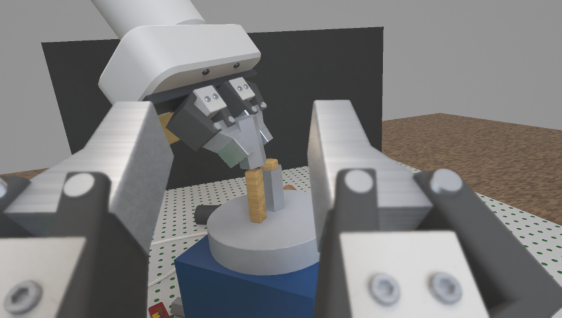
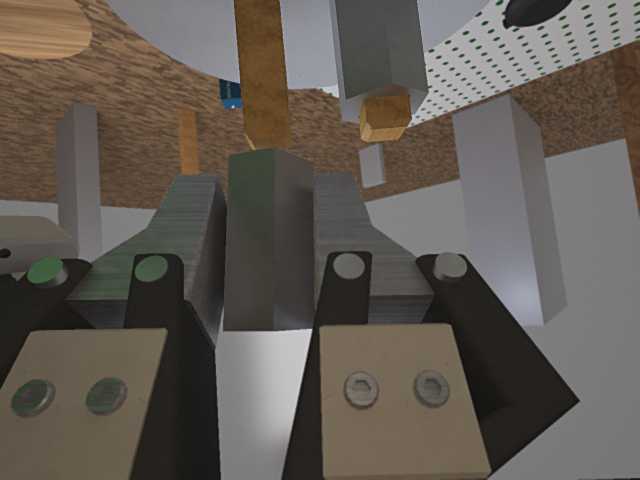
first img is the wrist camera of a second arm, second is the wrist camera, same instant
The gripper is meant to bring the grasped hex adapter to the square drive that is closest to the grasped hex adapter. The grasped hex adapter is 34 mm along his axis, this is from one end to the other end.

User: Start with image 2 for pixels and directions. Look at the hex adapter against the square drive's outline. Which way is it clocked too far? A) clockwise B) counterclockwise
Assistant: A
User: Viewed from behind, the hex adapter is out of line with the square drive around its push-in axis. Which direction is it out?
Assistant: Clockwise
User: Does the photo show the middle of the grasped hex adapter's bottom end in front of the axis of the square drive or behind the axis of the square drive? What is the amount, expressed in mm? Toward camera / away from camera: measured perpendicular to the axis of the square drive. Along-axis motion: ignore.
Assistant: Behind, 1.3 mm
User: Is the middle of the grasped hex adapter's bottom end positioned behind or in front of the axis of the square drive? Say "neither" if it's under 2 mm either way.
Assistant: neither
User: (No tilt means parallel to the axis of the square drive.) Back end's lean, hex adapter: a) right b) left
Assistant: b
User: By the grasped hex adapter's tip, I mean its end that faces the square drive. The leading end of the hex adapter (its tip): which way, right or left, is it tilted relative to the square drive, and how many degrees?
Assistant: Right, 5°
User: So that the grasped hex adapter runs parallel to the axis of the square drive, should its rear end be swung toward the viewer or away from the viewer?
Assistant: Away
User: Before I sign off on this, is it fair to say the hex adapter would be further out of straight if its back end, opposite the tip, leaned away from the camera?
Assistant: No
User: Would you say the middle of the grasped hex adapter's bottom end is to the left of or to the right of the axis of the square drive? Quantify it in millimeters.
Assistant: Left, 0.5 mm
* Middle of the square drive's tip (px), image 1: [253, 170]
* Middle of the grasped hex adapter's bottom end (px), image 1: [253, 164]
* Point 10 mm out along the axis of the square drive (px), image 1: [252, 156]
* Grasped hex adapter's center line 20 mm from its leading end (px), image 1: [247, 138]
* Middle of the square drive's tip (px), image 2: [270, 144]
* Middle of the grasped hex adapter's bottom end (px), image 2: [270, 166]
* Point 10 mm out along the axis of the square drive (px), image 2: [274, 190]
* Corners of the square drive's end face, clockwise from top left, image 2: [248, 139], [287, 136], [289, 149], [255, 152]
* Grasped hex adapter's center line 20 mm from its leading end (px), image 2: [269, 257]
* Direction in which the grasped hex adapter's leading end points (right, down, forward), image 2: [-0.02, -0.98, 0.19]
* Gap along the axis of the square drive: 4.3 mm
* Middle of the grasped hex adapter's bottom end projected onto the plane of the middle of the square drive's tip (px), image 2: [268, 147]
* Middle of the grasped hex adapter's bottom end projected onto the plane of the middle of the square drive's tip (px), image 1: [254, 170]
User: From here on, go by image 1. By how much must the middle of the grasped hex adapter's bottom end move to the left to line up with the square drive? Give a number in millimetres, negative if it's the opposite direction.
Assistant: 0.7
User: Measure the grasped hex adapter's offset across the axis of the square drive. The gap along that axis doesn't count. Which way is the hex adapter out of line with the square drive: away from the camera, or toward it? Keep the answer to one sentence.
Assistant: It is out of line toward the camera.
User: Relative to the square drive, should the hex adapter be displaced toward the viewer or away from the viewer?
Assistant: Away from the viewer
